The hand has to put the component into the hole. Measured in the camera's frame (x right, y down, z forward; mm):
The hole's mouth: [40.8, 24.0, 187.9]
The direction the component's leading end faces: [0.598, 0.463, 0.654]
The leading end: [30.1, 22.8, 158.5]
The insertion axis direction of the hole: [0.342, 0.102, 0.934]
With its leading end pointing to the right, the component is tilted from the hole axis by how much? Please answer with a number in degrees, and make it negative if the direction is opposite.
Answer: 19
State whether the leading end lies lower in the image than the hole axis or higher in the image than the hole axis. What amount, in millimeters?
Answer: Lower, 2.0 mm
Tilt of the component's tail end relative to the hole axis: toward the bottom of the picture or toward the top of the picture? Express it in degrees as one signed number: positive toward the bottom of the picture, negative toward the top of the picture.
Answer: -23
